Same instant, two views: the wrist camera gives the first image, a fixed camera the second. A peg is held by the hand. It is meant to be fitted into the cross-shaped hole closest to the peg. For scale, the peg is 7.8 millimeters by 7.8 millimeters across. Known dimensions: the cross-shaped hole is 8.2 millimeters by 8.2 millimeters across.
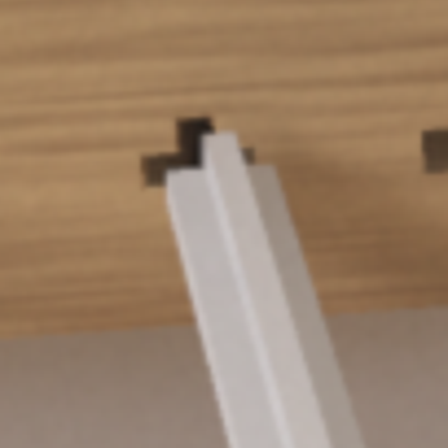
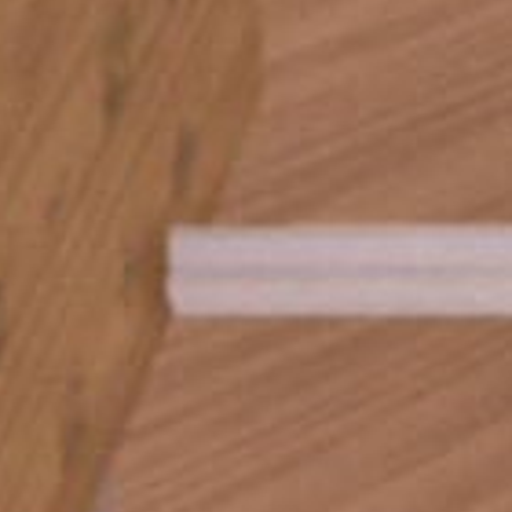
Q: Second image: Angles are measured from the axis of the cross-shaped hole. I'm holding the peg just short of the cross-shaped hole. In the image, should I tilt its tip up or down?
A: Up
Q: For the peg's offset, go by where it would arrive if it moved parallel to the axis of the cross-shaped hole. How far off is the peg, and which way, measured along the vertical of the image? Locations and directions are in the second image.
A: 1.4 mm toward the top
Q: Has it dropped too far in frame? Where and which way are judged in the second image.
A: No
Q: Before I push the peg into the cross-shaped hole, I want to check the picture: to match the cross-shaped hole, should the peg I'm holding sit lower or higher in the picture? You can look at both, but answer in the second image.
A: lower
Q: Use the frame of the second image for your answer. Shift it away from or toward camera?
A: Toward
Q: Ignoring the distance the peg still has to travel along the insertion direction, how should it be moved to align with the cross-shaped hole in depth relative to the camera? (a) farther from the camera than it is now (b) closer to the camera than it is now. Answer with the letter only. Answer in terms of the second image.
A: b
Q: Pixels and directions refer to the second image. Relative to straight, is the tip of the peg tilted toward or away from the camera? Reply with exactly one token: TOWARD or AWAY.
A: TOWARD
